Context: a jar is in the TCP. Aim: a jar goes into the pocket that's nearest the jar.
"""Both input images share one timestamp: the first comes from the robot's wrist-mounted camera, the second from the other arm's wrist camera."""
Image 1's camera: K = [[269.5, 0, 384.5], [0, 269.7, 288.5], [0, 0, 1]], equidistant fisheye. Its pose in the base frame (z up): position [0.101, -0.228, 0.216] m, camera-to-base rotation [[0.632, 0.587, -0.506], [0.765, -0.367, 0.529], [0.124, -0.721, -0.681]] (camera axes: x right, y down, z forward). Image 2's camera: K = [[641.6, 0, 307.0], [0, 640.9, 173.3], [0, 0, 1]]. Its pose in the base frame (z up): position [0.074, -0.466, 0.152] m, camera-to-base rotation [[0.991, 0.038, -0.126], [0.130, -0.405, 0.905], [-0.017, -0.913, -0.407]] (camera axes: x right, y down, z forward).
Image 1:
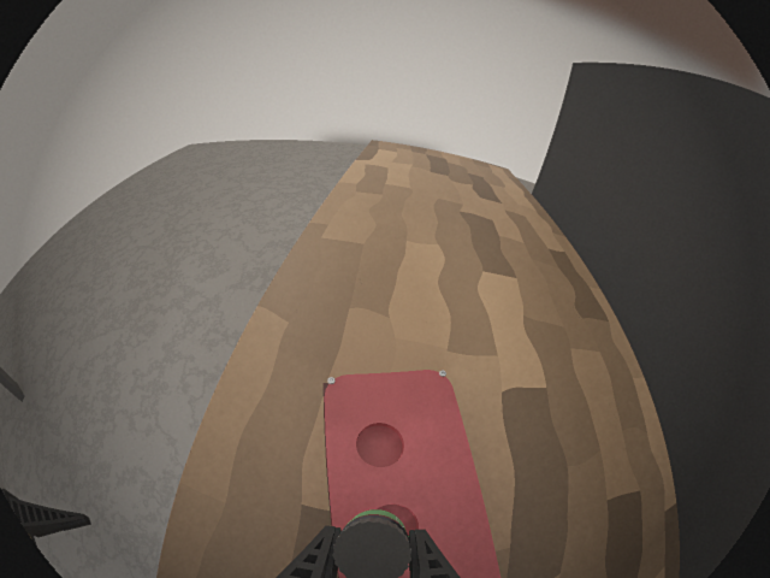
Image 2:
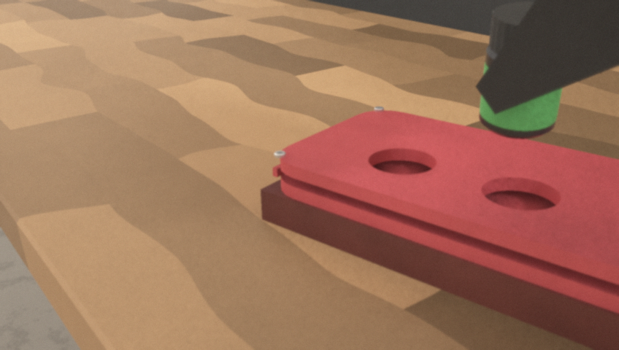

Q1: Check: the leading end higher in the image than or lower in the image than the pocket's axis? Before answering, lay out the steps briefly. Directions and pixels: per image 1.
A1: Leading end at (376, 534), pocket at (392, 527)
Gap along the axis ≈ 34.5 mm
Pushed straight in, it lands at (370, 529)
Its miss has a component of 1.8 px toward the bottom of the picture
Scale that way ≈ 1.47 px/mm
Offset = 1.8 / 1.47 = 1.2 mm
So: lower
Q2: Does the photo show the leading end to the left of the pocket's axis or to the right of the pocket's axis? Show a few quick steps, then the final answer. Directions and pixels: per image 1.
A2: Leading end at (376, 534), pocket at (392, 527)
Gap along the axis ≈ 34.5 mm
Pushed straight in, it lands at (370, 529)
Its miss has a component of 22.0 px to the left
Scale that way ≈ 1.67 px/mm
Offset = 22.0 / 1.67 = 13.2 mm
So: left
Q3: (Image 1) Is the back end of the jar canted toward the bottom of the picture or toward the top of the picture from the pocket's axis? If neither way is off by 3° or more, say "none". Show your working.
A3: Leading end at (376, 534)
30 mm back along its center line: (373, 547)
If it were straight, that would be at (384, 540)
The difference has a component of 6.3 px toward the bottom of the picture
At about 2.25 px/mm, that's 6.3 / 2.25 = 2.8 mm
Its back end leans asin(2.8 / 30) = 5° that way, so its leading end points toward the top of the picture
So: down
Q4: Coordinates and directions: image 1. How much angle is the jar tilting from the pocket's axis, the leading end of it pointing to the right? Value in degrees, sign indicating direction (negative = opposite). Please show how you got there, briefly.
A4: Leading end at (376, 534)
30 mm back along its center line: (373, 547)
If it were straight, that would be at (384, 540)
The difference has a component of 10.3 px to the left
At about 2.63 px/mm, that's 10.3 / 2.63 = 3.9 mm
Its back end leans asin(3.9 / 30) = 7° that way, so its leading end points to the right
So: 7
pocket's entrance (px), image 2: (520, 192)
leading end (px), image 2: (516, 123)
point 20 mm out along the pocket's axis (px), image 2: (526, 148)
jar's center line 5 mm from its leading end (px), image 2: (517, 111)
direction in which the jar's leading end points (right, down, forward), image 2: [0.05, 0.84, 0.54]
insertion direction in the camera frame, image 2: [0.02, 0.91, 0.41]
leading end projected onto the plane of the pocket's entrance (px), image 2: (506, 203)
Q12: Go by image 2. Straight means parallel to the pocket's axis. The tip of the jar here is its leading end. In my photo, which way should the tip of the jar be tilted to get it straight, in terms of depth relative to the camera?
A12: Toward the camera
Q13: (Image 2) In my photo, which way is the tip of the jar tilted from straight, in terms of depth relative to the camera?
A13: Away from the camera
